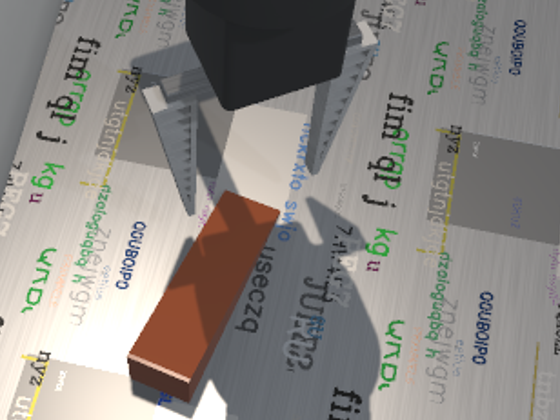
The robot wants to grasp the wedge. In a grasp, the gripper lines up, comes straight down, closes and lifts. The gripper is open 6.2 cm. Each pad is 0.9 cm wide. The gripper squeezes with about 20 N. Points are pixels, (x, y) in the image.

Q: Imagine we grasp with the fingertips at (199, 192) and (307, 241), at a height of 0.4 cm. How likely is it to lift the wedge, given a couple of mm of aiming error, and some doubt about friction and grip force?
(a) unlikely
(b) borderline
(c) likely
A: b
